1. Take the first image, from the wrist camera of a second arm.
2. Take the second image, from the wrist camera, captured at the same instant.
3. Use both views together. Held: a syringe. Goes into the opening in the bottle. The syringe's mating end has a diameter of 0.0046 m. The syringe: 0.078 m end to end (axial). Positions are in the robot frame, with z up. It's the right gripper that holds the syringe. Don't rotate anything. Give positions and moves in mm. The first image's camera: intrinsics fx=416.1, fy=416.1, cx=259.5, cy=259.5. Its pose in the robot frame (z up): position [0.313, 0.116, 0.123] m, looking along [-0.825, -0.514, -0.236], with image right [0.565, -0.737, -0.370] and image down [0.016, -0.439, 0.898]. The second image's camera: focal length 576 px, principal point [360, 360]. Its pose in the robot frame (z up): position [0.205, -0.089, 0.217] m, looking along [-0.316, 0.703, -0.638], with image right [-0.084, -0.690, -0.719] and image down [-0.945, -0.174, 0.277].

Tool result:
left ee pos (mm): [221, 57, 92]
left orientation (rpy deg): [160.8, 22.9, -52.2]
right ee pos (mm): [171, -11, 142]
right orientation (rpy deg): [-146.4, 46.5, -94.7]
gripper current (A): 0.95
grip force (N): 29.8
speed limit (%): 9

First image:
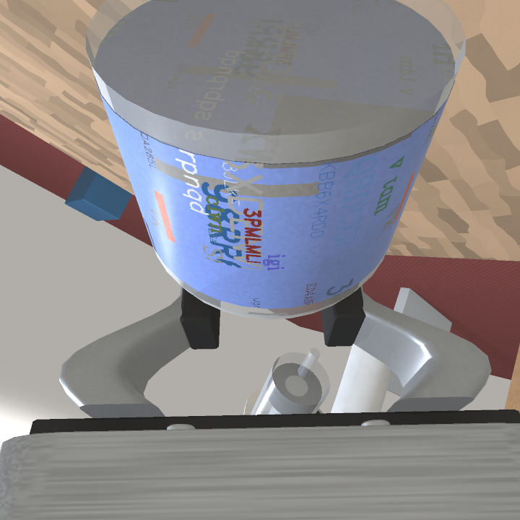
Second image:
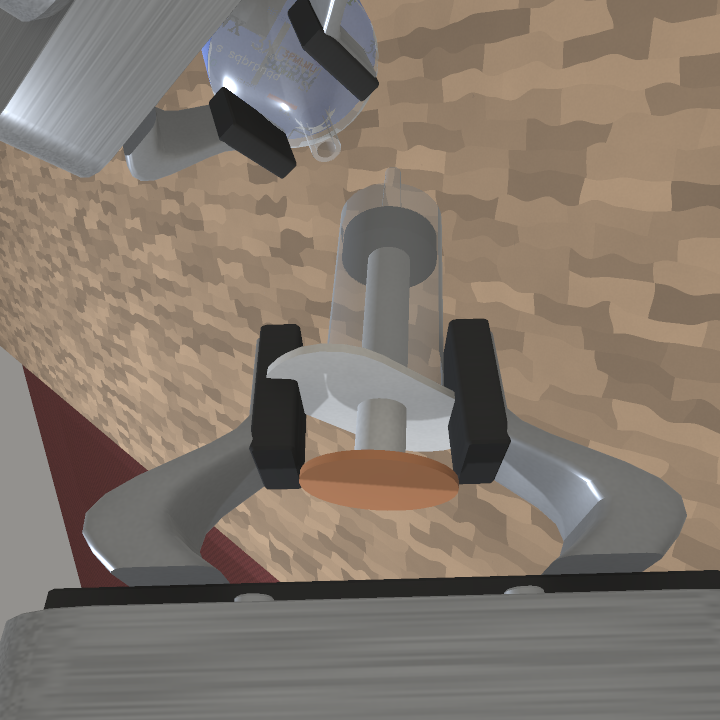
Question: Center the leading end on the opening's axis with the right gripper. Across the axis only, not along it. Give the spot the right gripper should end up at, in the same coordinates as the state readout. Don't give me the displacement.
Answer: [159, 2, 144]
